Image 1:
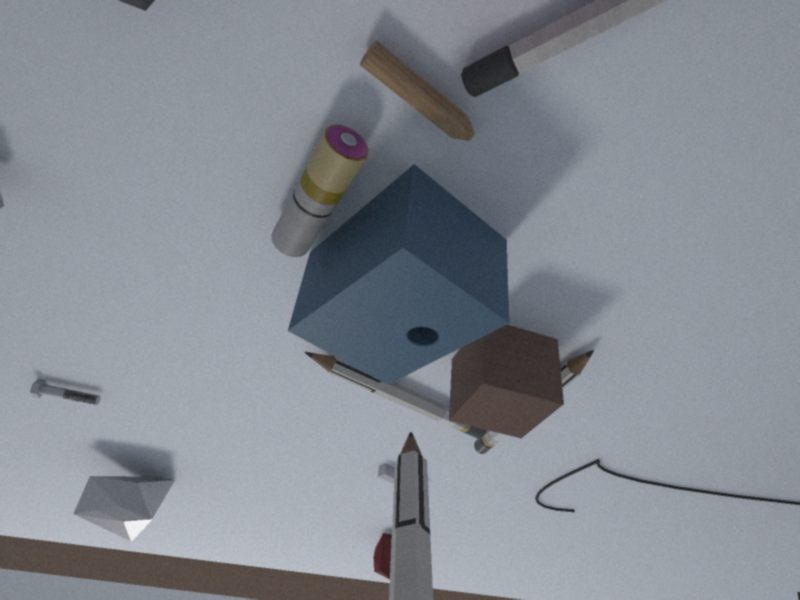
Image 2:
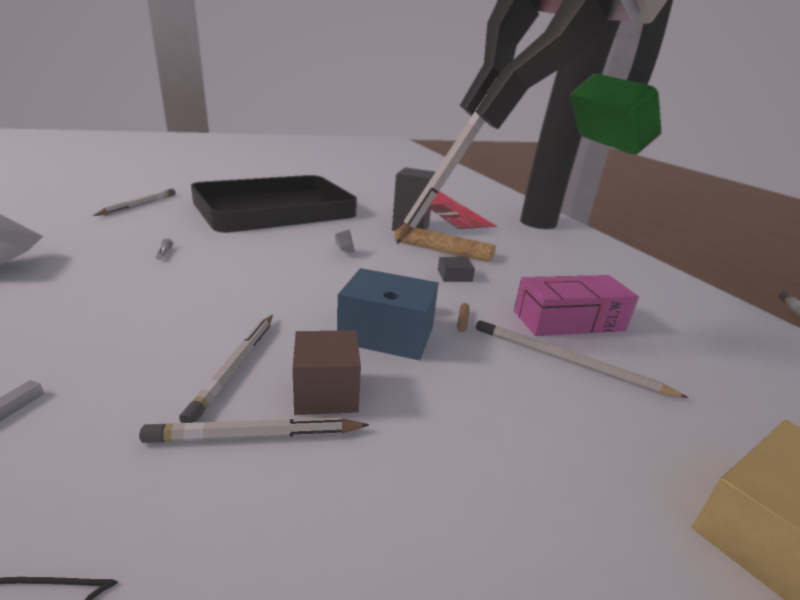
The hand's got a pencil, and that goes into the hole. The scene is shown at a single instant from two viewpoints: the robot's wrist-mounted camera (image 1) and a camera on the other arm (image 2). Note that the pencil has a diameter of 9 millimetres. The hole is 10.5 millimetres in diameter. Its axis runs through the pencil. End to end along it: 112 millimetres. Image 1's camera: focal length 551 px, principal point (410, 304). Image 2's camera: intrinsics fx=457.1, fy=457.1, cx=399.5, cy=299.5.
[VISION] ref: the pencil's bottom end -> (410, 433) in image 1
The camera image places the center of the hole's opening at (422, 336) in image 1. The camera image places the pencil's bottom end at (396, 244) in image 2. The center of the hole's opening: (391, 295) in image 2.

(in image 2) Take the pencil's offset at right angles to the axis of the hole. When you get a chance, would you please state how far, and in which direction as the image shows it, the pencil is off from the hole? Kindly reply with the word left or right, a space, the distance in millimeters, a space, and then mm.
right 0.9 mm
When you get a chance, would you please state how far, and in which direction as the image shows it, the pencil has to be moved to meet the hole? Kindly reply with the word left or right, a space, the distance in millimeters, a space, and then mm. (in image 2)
left 0.9 mm
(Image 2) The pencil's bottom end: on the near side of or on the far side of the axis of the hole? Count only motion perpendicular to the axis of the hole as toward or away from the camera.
Far side
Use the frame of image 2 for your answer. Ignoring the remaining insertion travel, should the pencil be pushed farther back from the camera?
No.
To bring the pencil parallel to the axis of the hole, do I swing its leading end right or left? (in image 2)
Right
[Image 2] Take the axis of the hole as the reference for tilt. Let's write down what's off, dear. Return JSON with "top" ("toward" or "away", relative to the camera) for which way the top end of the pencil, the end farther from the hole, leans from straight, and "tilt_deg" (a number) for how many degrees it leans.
{"top": "away", "tilt_deg": 12}
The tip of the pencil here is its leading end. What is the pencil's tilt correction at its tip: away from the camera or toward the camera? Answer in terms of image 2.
The tip needs 12° away from the camera.
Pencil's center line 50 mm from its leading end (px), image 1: (410, 571)
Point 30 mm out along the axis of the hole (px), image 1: (415, 417)
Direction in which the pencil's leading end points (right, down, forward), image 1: [0.00, -0.36, 0.93]
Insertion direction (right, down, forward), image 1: [0.09, -0.77, 0.63]
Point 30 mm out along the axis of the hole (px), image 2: (394, 253)
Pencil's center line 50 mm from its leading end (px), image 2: (441, 175)
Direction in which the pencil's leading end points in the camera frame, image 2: [-0.55, 0.80, 0.24]
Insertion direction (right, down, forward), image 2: [-0.08, 0.88, 0.47]
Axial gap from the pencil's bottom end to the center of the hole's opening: 35.8 mm
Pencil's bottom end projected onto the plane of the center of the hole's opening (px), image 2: (392, 294)
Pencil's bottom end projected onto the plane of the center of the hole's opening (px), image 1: (420, 334)
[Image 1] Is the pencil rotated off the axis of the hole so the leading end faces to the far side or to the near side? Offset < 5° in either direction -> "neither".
Far side
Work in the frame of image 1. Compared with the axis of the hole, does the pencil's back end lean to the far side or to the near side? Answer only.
Near side
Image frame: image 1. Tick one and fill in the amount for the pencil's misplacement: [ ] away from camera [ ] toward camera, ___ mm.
Toward camera, 1.4 mm
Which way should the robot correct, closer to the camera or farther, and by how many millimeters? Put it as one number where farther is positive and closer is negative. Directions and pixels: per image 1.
+1.4 mm
